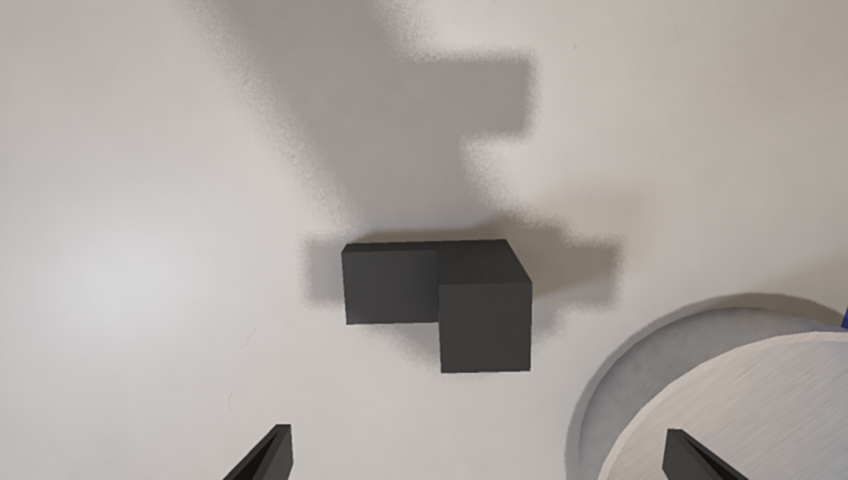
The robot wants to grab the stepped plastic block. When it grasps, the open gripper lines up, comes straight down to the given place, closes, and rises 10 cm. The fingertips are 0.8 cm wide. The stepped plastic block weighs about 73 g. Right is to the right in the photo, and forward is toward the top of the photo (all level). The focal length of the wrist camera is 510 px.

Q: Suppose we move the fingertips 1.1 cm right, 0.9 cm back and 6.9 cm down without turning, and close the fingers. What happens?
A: The fingers miss it, and close on air.

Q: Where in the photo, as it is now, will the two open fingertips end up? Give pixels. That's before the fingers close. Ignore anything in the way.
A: [384, 330] and [599, 333]

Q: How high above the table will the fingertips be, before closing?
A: 6.9 cm
